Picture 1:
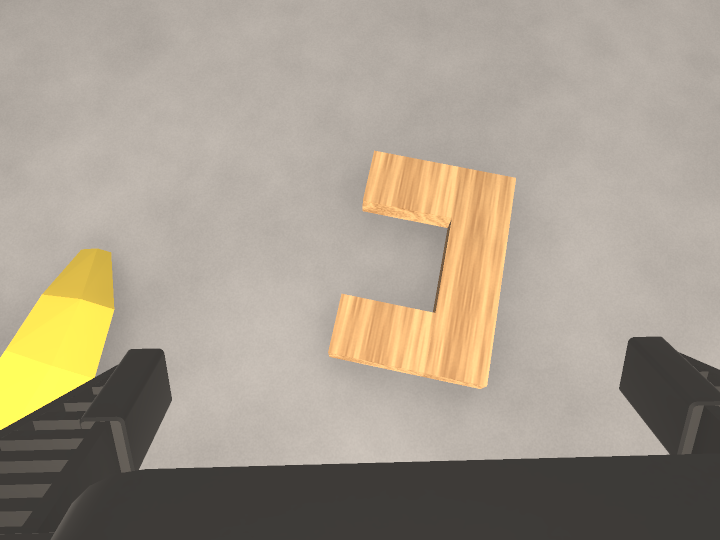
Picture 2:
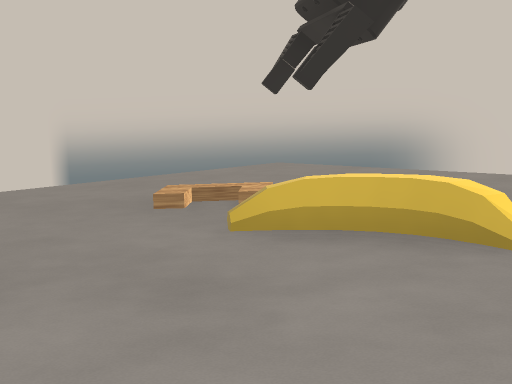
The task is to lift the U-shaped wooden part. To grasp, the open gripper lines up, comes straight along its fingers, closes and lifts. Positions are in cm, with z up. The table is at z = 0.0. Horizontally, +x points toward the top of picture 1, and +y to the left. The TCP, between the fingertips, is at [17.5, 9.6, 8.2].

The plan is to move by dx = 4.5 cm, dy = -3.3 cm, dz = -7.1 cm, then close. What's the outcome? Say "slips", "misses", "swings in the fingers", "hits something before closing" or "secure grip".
secure grip

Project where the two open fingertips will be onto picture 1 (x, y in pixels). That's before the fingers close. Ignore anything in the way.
[333, 275] and [607, 269]

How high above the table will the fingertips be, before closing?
1.1 cm
